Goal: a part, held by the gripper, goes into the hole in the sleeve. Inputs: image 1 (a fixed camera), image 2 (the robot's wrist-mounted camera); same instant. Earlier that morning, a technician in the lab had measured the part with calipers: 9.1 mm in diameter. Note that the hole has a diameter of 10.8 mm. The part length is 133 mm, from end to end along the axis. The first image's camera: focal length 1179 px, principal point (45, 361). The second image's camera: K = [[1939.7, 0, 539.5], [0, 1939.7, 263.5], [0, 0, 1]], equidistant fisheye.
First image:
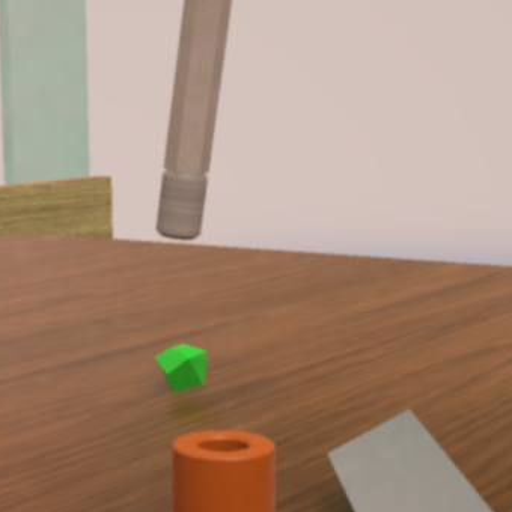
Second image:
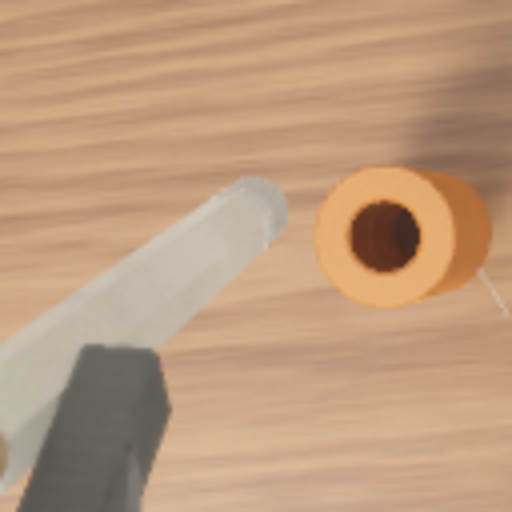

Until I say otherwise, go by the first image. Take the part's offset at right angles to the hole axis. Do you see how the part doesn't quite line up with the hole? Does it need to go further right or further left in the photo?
It needs to go further right.
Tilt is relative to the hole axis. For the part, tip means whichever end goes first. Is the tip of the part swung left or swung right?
It's swung left.
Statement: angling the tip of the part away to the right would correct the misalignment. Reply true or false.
true
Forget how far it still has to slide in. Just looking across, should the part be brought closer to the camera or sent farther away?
farther away
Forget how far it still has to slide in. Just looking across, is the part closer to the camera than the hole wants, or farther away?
closer
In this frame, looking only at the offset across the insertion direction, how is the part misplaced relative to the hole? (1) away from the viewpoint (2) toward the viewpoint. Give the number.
2
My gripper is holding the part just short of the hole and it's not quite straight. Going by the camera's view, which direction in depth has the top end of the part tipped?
Toward the camera
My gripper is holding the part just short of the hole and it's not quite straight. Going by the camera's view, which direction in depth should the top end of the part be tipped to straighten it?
Away from the camera
